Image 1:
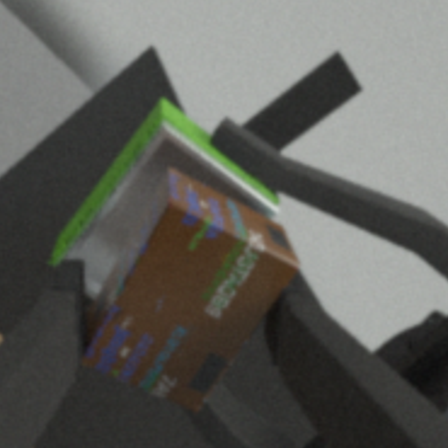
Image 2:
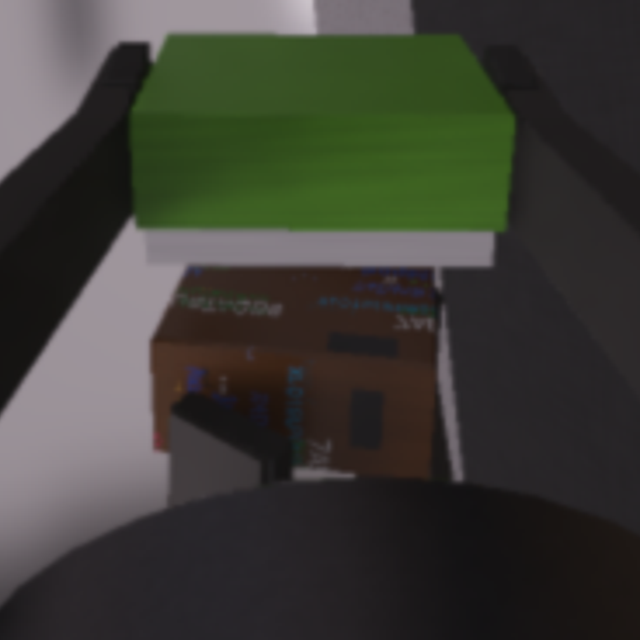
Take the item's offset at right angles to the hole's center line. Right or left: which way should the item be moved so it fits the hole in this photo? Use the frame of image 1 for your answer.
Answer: left

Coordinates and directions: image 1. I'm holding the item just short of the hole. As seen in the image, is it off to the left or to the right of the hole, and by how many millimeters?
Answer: To the right, 5.6 mm

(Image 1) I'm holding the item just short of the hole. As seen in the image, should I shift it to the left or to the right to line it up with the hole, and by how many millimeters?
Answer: To the left, 5.6 mm

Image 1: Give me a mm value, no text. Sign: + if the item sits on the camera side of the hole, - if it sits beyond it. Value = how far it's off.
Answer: -1.6

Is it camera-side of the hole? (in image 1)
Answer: No.

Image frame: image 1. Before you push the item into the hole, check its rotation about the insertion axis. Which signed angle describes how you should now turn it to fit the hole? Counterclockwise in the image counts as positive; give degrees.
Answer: -9°

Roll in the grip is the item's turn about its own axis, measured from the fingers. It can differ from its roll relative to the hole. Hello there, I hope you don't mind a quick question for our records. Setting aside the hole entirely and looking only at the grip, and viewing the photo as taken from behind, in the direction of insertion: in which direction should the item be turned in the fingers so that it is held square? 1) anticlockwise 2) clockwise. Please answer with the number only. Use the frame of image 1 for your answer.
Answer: 1

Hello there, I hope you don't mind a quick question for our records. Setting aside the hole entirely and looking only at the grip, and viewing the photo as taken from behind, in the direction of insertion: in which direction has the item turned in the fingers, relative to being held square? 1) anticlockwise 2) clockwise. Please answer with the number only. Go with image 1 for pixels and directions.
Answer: 2
